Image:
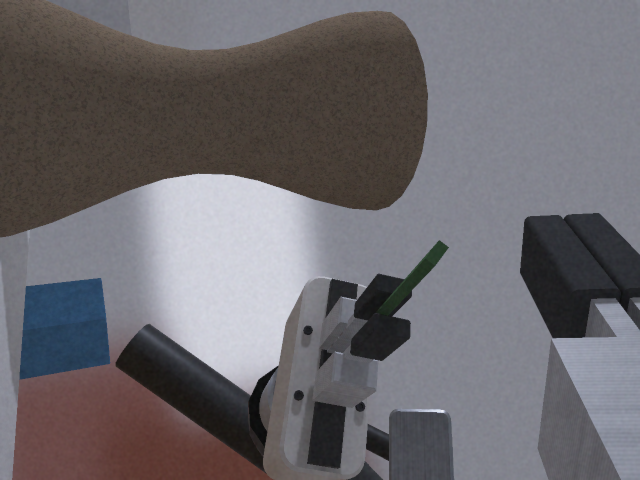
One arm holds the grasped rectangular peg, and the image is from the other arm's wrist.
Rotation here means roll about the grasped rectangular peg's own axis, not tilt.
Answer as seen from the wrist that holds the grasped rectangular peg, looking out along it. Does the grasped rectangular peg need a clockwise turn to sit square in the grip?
Yes
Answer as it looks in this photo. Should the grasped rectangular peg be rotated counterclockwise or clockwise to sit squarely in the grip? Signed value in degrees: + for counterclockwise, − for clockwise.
30
